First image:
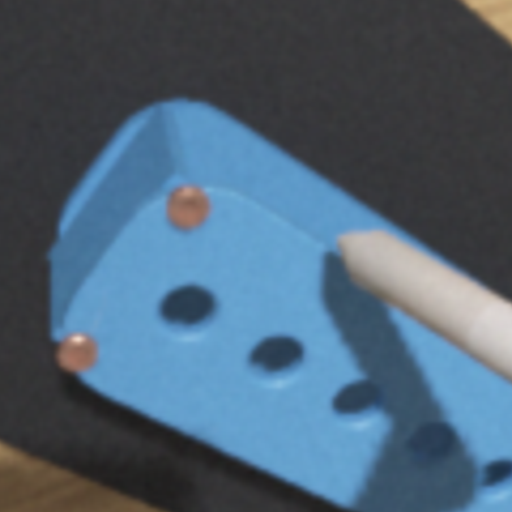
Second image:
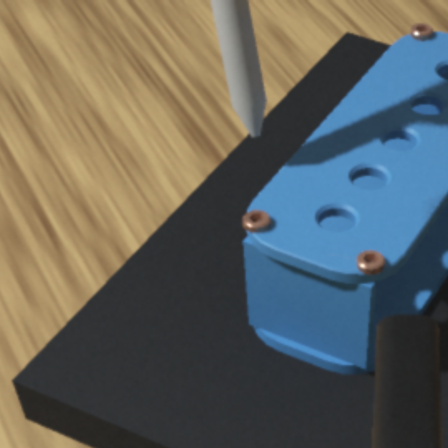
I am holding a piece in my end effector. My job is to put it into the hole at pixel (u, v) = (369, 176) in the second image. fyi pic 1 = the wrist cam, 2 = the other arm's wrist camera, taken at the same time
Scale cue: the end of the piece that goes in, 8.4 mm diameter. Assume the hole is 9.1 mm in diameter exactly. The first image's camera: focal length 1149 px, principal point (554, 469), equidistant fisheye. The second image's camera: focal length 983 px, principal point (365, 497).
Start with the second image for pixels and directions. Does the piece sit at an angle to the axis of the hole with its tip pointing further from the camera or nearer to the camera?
Nearer
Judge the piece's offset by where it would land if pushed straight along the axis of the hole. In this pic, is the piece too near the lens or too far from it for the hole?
Too far
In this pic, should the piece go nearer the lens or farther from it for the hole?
Nearer
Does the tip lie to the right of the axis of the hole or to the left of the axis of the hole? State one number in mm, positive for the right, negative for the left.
-28.0
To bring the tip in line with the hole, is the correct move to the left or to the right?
Right
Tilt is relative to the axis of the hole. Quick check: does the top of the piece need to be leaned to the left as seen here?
No.
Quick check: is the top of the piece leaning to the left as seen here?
Yes.
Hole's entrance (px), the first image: (277, 361)
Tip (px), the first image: (342, 240)
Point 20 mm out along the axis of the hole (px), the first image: (301, 438)
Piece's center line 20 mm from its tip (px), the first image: (426, 291)
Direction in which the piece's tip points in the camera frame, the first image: [-0.68, -0.47, 0.56]
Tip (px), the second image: (255, 135)
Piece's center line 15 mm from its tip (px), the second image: (242, 70)
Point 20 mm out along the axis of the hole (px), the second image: (374, 103)
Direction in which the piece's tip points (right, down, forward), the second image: [0.14, 0.81, 0.57]
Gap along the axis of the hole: 8.8 mm
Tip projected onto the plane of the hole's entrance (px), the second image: (257, 167)
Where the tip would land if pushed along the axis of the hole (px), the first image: (330, 212)
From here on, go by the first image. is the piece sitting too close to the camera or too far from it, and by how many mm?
too close to the camera, 23.2 mm
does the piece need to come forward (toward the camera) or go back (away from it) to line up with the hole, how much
back, 23.2 mm
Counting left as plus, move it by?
15.9 mm
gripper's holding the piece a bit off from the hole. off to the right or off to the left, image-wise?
to the right
